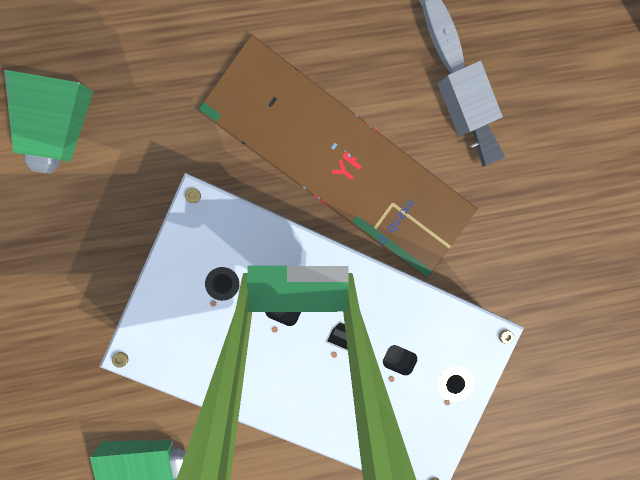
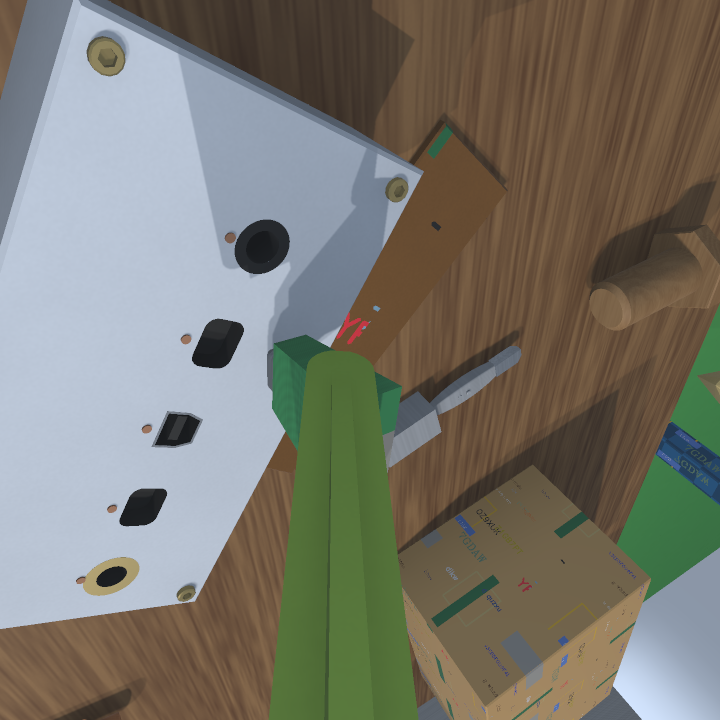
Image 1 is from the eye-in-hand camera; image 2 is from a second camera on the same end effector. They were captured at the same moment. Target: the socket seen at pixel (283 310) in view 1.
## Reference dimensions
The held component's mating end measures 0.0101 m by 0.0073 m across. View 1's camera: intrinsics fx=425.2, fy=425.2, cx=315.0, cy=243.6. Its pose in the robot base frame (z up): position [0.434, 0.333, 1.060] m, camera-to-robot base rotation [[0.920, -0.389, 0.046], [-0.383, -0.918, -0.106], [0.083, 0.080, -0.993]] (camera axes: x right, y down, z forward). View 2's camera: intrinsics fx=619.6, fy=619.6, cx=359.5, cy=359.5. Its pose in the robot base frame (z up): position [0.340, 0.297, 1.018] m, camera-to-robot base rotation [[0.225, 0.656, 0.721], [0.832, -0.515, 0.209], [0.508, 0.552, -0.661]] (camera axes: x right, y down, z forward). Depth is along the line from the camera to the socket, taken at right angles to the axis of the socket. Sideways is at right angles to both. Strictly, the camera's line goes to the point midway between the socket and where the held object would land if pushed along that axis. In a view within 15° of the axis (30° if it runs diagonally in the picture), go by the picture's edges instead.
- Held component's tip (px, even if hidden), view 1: (298, 277)
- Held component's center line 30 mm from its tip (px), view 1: (298, 287)
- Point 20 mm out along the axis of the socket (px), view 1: (284, 326)
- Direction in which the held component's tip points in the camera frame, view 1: [-0.04, 0.00, 1.00]
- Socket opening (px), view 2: (218, 344)
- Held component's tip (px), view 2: (275, 359)
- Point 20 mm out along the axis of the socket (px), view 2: (257, 403)
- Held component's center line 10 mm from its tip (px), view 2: (299, 383)
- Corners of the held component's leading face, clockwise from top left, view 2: (267, 350), (284, 345), (283, 367), (266, 372)
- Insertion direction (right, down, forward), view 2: [-0.51, -0.55, 0.66]
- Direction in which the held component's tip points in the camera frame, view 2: [-0.58, -0.50, 0.65]
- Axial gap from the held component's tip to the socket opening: 3.0 mm
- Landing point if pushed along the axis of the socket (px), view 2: (269, 351)
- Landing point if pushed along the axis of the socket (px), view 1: (297, 276)
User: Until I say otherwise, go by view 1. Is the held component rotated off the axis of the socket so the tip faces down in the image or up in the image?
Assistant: Down
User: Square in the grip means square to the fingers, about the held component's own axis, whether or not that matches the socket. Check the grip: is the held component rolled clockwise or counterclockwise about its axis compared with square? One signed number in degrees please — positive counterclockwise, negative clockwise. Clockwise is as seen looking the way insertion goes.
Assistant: 0
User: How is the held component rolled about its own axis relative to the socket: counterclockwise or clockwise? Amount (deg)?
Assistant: Counterclockwise, 24°
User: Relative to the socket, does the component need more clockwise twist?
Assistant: Yes.
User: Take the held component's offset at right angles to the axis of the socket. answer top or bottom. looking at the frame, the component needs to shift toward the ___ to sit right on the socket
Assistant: bottom
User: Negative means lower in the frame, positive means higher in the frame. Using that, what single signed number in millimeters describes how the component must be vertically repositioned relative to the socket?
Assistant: -11.4 mm
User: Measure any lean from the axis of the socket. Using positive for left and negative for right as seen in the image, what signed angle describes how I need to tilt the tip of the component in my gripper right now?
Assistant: 2°
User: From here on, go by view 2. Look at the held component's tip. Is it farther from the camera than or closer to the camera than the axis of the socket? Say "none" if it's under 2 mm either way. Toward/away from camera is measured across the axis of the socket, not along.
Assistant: Farther
